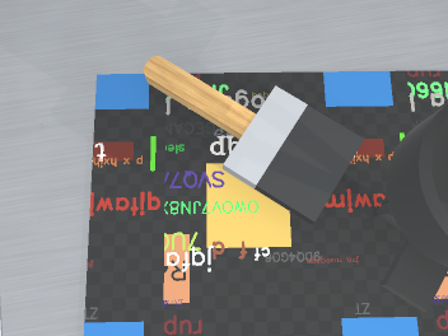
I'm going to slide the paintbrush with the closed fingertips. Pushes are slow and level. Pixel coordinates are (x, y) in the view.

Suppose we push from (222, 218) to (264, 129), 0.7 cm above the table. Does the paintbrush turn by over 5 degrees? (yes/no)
no

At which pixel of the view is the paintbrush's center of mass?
(262, 135)

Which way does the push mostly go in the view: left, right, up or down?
up
